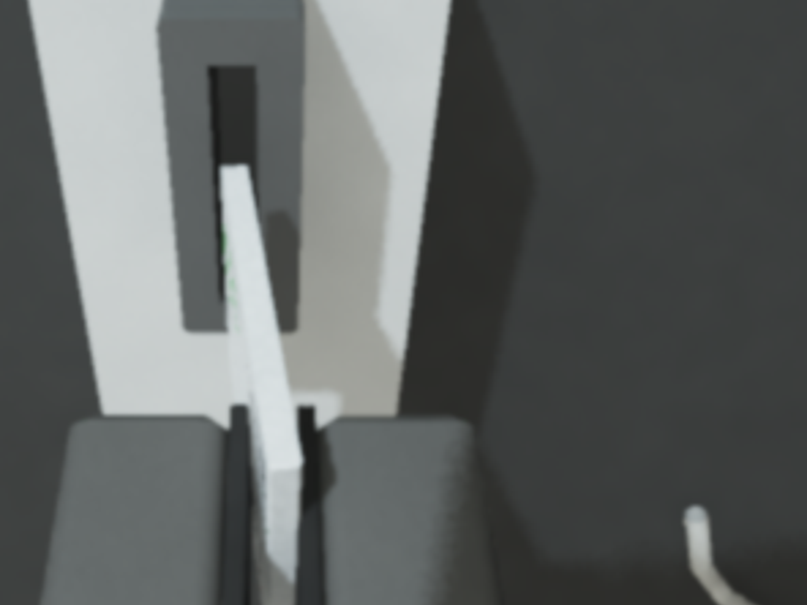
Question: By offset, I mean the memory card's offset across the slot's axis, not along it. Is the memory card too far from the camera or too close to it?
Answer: Too far from the camera, by 6 mm.

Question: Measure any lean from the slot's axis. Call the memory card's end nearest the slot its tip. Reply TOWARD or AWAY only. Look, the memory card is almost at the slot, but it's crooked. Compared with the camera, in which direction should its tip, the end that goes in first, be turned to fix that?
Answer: AWAY

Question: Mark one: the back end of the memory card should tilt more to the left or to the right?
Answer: left
